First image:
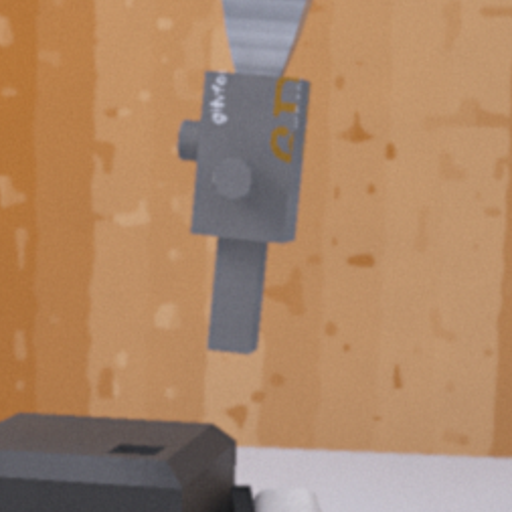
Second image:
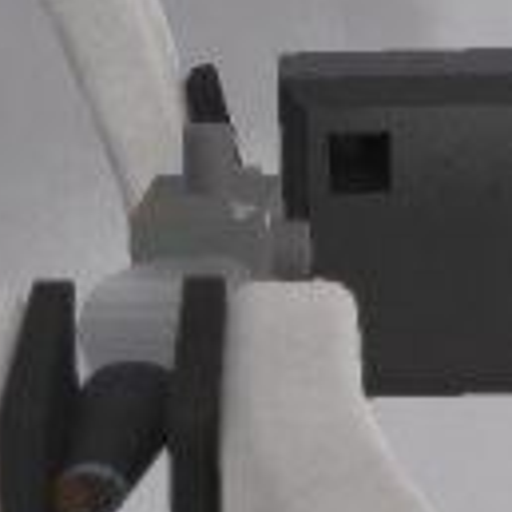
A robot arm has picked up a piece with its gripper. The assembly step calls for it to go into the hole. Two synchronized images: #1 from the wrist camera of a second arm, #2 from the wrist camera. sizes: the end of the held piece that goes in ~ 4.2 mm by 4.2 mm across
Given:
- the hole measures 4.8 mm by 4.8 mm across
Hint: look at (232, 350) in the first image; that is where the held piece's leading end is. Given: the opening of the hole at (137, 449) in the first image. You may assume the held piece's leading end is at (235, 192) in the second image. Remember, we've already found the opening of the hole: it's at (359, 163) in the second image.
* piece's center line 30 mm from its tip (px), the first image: (263, 32)
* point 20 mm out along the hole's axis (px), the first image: (139, 246)
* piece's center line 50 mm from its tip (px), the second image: (154, 361)
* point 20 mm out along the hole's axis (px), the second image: (364, 210)
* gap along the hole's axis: 10.3 mm
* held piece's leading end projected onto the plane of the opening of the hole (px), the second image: (237, 168)
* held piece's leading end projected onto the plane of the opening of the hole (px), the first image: (230, 455)

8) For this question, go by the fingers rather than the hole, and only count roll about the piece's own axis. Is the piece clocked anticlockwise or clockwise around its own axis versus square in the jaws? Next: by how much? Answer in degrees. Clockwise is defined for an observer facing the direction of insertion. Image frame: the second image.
0°

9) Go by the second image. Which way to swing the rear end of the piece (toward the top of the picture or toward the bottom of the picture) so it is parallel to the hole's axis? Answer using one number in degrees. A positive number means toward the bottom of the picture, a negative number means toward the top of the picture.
-1

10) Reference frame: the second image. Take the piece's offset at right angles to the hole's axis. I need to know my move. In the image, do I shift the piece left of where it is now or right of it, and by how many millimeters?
Right of it, 9.3 mm

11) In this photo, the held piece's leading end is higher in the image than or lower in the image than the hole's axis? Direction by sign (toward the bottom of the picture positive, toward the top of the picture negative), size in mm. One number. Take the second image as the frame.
0.4

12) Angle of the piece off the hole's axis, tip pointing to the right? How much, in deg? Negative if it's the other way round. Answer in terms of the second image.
4

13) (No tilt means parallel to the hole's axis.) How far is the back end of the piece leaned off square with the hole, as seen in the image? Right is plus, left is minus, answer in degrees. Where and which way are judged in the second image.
-4°

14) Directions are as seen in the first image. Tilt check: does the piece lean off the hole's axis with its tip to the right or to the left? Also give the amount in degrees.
left, 4°

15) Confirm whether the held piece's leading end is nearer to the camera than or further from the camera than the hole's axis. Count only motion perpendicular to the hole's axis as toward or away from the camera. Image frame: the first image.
nearer
